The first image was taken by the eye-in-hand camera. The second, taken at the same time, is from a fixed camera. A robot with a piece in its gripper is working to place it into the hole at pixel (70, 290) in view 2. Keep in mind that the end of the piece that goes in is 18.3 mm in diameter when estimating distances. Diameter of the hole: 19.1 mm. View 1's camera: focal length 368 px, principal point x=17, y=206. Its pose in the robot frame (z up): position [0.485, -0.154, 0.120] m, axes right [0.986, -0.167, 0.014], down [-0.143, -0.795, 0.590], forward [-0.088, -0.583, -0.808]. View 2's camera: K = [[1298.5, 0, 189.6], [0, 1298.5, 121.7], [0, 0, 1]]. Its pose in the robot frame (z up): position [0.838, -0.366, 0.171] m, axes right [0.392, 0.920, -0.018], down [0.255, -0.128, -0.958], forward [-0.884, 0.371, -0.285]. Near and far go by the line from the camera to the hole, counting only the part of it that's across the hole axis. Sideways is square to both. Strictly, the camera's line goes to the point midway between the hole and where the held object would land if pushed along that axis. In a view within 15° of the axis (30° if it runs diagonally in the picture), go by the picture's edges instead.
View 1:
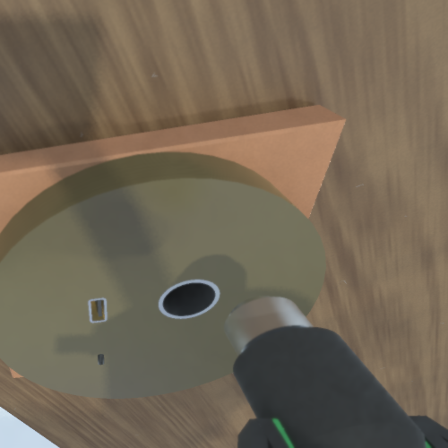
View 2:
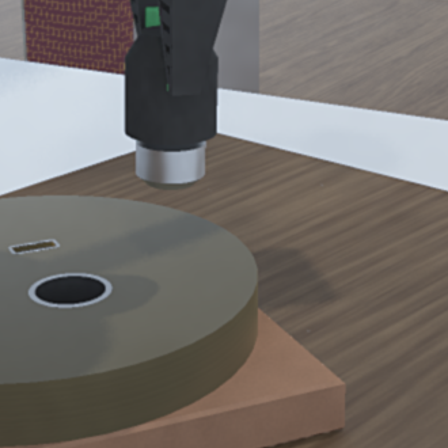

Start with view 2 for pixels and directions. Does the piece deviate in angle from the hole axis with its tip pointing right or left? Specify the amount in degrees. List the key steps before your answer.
Tip at x=170, y=182
20 mm back along its center line: x=171, y=109
If it were straight, that would be at x=168, y=109
The difference has a component of 2.6 px right
At about 3.82 px/mm, that's 2.6 / 3.82 = 0.7 mm
Its tail end leans asin(0.7 / 20) = 2° that way, so its tip points left
So: left, 2 degrees

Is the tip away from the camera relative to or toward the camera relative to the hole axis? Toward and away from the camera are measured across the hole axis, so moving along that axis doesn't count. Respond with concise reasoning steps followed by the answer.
View 2: tip at x=170, y=182, hole at x=70, y=290
View 1: tip at x=254, y=312, hole at x=188, y=300
Let g be the gap along the axis, d the offset away from view 2's camera, and s the offset to the right in view 2
s ≈ 27.5 mm
In view 2 it looks 26.7 mm out along the axis: 0.92 g + 0.4 d - 0.02 s = 26.7
In view 1 it looks 13.8 mm across the axis (right is positive): -0.76 d + 0.65 s = 13.8
Solving: g = 27.3 mm, d = 5.4 mm
So: away

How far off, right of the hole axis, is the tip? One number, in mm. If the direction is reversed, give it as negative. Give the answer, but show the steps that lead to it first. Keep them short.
Tip at x=170, y=182, hole at x=70, y=290
Gap along the axis ≈ 27.4 mm
Pushed straight in, it lands at x=172, y=277
Its miss has a component of 102.6 px right
Scale that way ≈ 3.72 px/mm
Offset = 102.6 / 3.72 = 27.6 mm
So: 27.6

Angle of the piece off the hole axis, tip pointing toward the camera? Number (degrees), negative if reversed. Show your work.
If it were straight, the piece would be seen about 71° from end-on
It's seen about 71° from end-on
Its tail end leans 71 - 71 = 0°
So: 0

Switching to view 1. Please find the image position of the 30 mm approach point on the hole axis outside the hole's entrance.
x=226, y=377

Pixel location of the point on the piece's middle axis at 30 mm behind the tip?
x=335, y=432

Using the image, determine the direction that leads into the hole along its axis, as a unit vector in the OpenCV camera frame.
[-0.01, -0.59, 0.81]

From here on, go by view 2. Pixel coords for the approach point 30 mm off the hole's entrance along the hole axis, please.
x=65, y=183

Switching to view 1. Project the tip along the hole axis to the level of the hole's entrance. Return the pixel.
x=210, y=243

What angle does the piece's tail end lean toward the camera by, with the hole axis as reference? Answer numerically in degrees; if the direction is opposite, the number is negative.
2
